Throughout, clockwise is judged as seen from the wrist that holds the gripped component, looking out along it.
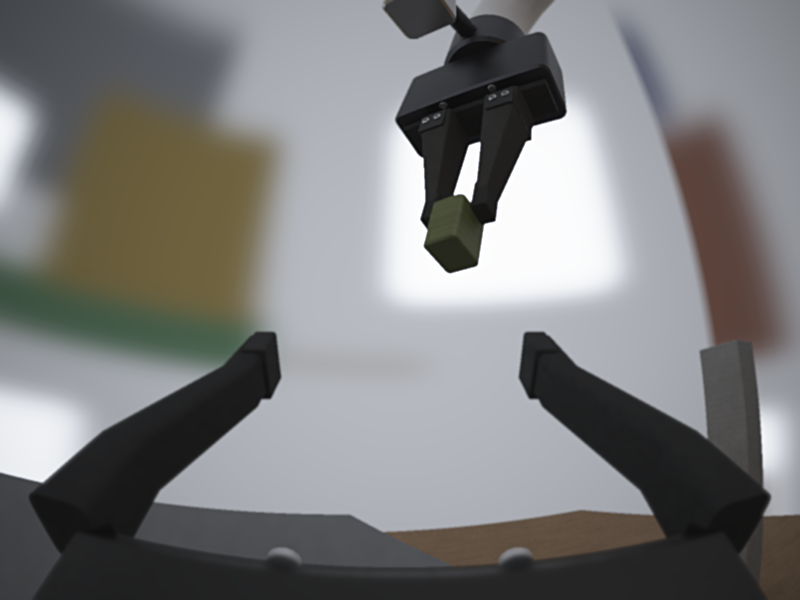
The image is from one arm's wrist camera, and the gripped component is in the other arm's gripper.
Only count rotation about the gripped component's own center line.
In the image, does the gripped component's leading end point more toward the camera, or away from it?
toward
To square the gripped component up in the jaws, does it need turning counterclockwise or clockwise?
counterclockwise
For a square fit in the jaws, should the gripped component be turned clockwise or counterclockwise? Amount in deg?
counterclockwise, 6°
